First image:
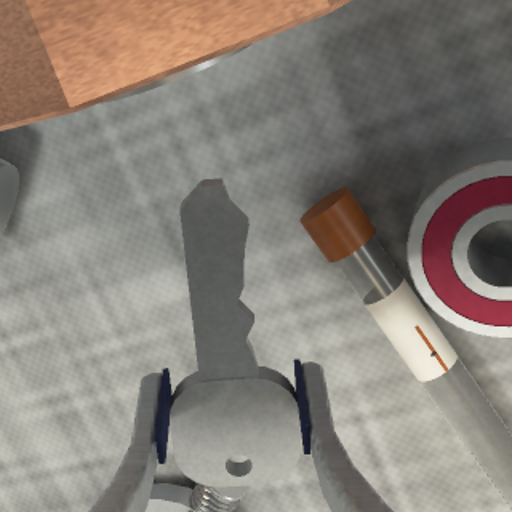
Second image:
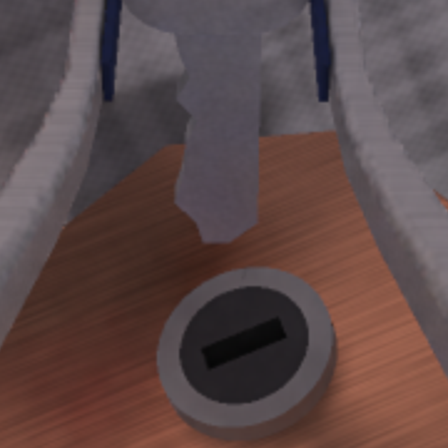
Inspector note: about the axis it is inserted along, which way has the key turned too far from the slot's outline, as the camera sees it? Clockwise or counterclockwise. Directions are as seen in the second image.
clockwise

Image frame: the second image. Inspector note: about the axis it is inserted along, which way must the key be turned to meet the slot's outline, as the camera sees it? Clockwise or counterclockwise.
counterclockwise

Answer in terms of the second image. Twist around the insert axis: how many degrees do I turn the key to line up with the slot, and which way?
15°, counterclockwise

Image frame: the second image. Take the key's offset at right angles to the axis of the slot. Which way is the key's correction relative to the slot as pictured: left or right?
Left

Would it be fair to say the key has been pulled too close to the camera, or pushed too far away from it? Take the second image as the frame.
pushed

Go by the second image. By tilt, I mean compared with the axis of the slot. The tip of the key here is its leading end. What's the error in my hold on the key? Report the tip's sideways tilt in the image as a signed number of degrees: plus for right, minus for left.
-15°
